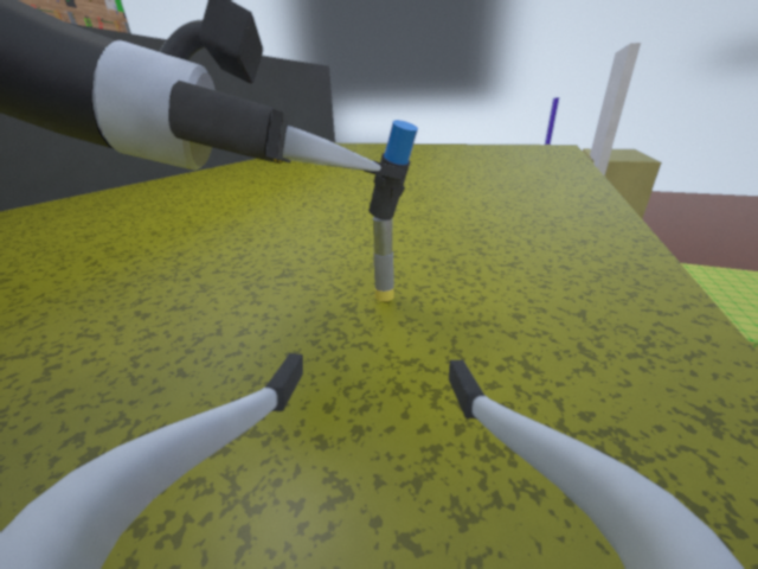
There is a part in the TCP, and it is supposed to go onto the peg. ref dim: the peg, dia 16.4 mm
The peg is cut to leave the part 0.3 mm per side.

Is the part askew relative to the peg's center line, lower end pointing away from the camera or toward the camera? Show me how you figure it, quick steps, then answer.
If it were straight, the part would be seen about 74° from end-on
It's seen about 61° from end-on
Its upper end leans 74 - 61 = 13° toward the camera, so its lower end points away from the camera
=> Away
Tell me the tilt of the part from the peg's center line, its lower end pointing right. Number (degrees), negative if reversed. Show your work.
Lower end at (381, 213)
50 mm back along its center line: (397, 154)
If it were straight, that would be at (379, 148)
The difference has a component of 17.6 px right
At about 1.33 px/mm, that's 17.6 / 1.33 = 13.2 mm
Its upper end leans asin(13.2 / 50) = 15° that way, so its lower end points left
=> -15
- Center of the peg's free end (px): (382, 218)
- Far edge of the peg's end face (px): (382, 215)
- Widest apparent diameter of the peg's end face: 20 px
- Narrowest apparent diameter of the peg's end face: 6 px
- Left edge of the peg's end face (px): (372, 218)
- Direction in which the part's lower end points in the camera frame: [-0.24, 0.72, 0.65]
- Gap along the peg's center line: 3.8 mm
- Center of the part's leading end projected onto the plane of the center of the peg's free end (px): (381, 217)
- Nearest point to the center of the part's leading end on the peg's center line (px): (382, 213)
